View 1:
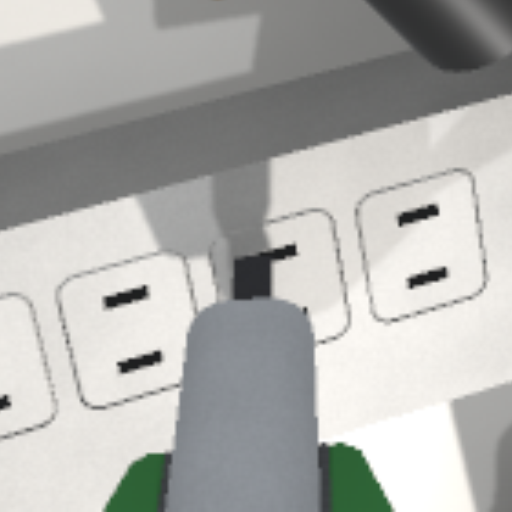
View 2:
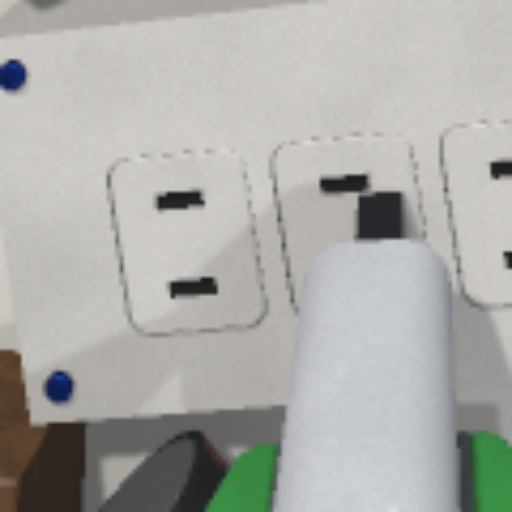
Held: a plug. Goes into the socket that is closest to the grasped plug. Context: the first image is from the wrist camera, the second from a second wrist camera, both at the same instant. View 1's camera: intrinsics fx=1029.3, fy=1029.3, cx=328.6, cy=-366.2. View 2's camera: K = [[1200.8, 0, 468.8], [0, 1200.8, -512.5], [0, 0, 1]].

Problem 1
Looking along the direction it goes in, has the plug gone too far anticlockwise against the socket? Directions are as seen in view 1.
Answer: No
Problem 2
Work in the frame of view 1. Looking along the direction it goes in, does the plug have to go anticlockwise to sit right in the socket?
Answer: Yes
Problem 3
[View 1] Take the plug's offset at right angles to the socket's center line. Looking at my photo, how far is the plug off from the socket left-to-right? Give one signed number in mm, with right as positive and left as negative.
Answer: -4.5 mm
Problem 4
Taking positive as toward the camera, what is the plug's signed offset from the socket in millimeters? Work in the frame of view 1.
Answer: +1.0 mm
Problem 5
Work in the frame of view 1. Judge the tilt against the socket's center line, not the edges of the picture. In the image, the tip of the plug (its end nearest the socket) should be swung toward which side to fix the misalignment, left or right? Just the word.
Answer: left
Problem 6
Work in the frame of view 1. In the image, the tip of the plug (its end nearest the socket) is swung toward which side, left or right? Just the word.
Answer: right
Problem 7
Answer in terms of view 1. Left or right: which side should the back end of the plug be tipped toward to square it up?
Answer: Right
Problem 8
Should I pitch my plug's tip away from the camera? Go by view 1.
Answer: No.
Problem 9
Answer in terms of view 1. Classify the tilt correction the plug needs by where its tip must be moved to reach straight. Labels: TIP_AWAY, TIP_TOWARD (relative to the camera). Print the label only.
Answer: TIP_TOWARD
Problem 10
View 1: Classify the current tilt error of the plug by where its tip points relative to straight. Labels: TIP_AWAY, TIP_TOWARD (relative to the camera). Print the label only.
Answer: TIP_AWAY
